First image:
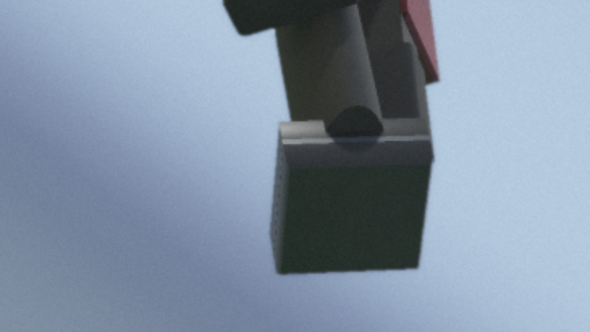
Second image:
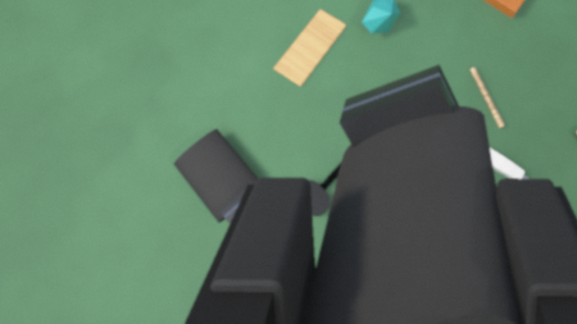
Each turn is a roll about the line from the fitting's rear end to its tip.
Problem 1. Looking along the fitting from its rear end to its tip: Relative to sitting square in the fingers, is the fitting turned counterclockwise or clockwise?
Counterclockwise

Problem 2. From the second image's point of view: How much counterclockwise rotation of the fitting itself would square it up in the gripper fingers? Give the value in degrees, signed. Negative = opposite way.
-24

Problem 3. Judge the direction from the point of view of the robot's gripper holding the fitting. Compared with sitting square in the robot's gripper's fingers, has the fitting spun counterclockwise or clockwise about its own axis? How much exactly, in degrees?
Counterclockwise, 24°
